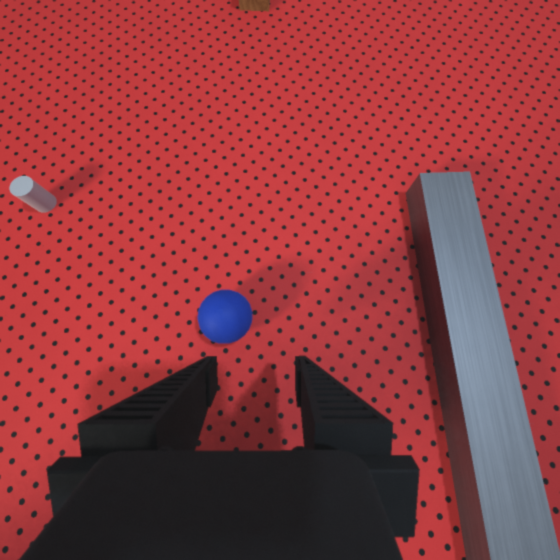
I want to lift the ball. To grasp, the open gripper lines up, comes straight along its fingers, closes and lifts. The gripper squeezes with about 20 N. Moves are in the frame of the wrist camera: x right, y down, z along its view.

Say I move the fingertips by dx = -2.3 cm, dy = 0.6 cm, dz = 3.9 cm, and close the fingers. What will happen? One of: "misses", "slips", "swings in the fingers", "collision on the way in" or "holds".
misses

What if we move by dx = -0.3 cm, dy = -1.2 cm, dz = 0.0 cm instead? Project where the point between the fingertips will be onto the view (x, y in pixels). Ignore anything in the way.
(249, 348)

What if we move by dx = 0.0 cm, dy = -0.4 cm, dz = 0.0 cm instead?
(255, 364)

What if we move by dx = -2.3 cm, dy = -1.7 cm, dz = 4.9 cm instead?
(226, 324)

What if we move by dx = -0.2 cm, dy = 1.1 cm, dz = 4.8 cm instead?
(258, 366)

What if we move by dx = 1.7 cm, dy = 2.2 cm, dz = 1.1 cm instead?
(289, 407)

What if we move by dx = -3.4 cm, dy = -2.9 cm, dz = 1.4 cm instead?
(195, 311)

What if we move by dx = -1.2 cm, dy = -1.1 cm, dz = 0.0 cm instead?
(232, 351)
